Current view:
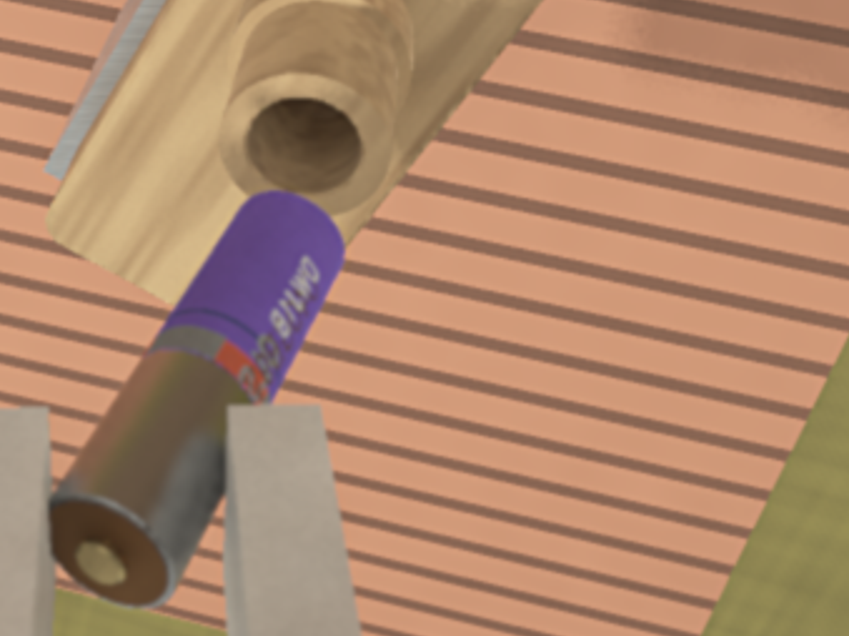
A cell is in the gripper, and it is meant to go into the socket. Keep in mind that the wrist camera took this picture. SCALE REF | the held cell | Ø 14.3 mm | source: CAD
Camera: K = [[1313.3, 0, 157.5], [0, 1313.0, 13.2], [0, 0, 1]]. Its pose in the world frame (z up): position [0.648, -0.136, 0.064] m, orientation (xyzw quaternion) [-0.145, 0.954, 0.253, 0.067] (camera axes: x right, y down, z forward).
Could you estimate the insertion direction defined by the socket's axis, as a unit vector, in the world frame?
[0.00, 0.00, -1.00]
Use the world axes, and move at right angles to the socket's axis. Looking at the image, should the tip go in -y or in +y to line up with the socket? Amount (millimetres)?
+y, 0.9 mm
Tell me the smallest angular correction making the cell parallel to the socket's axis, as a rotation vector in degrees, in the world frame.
[5, -13, 0]
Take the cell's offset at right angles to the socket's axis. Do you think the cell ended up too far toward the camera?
Yes
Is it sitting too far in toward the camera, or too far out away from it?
Too far in toward the camera
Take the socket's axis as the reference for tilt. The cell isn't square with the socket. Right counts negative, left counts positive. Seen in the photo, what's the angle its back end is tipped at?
13°
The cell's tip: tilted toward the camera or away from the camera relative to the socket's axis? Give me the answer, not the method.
toward
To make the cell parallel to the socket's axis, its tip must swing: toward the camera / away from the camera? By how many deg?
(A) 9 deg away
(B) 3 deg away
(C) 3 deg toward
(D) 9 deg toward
B
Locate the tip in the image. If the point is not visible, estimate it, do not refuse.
[290, 237]
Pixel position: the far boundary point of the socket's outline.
[294, 194]
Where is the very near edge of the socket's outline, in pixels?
[312, 100]
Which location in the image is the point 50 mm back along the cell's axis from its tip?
[105, 555]
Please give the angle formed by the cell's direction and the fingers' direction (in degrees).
26 deg
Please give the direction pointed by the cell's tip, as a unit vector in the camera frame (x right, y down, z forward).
[0.42, -0.45, 0.79]
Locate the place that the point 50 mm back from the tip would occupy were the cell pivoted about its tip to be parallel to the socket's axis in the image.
[226, 579]
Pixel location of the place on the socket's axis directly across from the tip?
[285, 242]
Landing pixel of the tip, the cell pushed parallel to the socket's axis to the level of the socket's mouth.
[307, 144]
